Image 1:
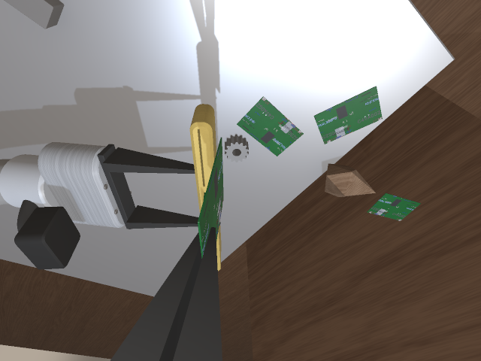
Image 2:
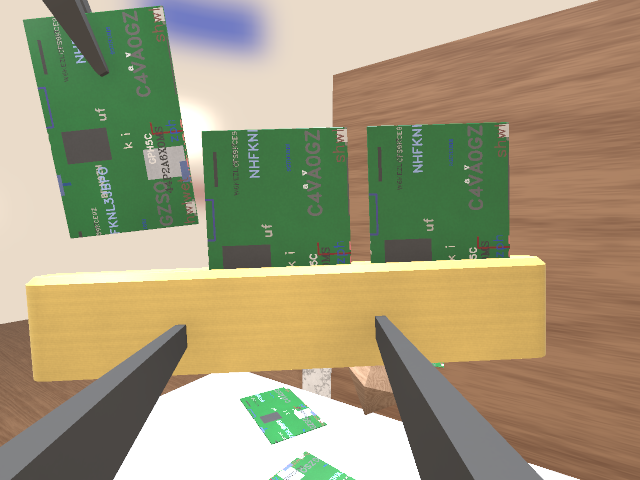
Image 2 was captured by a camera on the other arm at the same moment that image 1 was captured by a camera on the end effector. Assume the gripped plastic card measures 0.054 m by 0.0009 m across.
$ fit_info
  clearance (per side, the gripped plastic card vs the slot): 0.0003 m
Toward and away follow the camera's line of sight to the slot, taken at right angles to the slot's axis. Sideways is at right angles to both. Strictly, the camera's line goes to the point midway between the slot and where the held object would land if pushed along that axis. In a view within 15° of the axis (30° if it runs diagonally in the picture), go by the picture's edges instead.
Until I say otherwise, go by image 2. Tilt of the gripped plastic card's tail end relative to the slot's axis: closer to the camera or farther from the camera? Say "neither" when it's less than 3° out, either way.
neither

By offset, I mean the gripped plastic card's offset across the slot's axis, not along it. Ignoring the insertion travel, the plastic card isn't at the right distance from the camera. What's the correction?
Bring it closer to the camera.

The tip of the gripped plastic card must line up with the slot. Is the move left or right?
left
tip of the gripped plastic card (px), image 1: (222, 170)
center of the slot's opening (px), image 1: (201, 160)
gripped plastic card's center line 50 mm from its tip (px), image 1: (213, 214)
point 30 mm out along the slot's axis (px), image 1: (197, 183)
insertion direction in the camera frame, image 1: [-0.04, -0.63, 0.78]
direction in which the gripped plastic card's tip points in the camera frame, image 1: [0.04, -0.56, 0.82]
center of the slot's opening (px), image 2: (116, 273)
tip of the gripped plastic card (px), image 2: (135, 231)
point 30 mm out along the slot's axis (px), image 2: (111, 193)
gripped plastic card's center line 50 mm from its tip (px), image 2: (111, 108)
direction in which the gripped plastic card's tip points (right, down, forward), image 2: [0.11, 0.98, 0.14]
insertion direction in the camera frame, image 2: [0.04, 1.00, 0.05]
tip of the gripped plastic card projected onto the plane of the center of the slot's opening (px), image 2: (137, 267)
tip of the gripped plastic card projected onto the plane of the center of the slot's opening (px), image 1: (222, 159)
